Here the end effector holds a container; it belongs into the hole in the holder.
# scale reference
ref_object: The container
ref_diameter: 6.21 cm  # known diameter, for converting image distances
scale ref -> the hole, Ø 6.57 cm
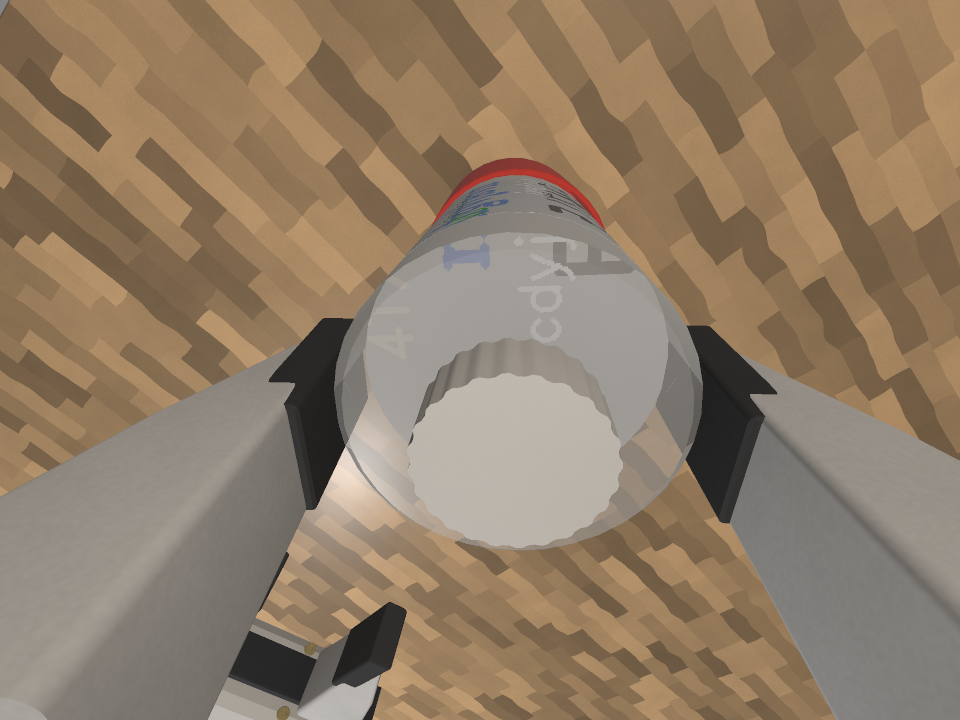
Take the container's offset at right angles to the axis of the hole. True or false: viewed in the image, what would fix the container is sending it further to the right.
True
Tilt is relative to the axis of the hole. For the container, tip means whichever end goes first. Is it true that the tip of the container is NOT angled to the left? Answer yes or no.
yes
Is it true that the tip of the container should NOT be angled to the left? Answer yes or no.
no
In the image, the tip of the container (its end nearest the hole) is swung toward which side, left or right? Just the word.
right
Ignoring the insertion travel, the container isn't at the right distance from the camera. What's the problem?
It's too close to the camera.
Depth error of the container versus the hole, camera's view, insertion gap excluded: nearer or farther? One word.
nearer
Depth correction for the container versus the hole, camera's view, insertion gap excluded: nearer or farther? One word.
farther
